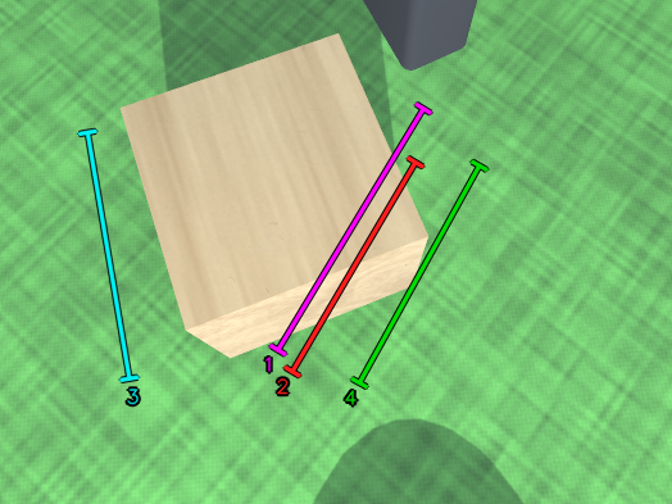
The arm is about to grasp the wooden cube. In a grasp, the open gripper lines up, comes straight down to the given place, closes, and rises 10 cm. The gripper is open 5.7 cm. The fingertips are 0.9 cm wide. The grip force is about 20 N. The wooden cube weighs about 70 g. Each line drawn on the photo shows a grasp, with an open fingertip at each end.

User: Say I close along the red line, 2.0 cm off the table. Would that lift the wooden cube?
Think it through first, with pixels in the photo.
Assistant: Open fingertips: (292, 371) and (415, 162)
Way in: clear.
The fingers overlap it by 2.9 cm from their tips.
They meet a corner or a slope.
That's too steep for friction to hold.
Answer: No
